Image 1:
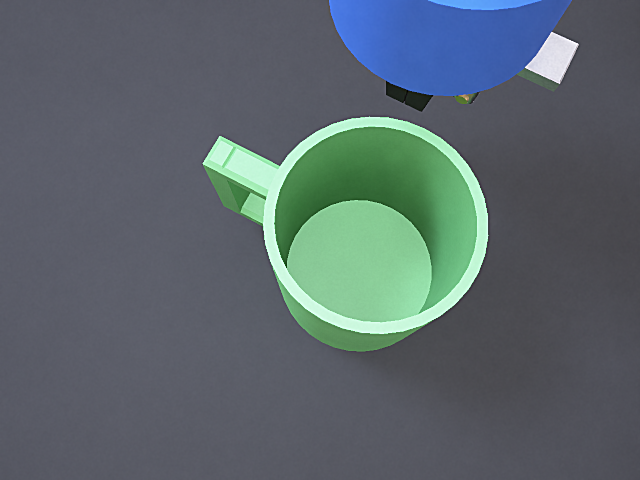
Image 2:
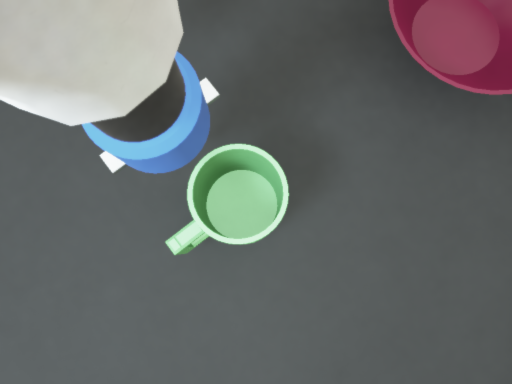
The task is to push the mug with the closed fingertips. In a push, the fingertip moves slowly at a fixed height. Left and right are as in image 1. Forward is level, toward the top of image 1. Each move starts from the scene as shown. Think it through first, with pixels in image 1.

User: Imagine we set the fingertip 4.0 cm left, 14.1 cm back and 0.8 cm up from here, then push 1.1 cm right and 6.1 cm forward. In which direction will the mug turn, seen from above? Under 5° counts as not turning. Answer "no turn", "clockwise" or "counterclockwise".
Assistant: Center of mass: (350, 246)
Path: (311, 462) to (343, 283)
The line of the push goes through the center of mass.
That leaves almost no lever to turn it.
Answer: no turn

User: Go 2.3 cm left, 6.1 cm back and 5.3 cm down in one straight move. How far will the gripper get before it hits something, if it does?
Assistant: Path of the gripper's tip: (411, 89) to (349, 264)
Height above the table: 4.6 cm to -0.7 cm
After 2.7 cm, the body of the gripper hits the mug at (406, 122).
Answer: About 2.7 cm
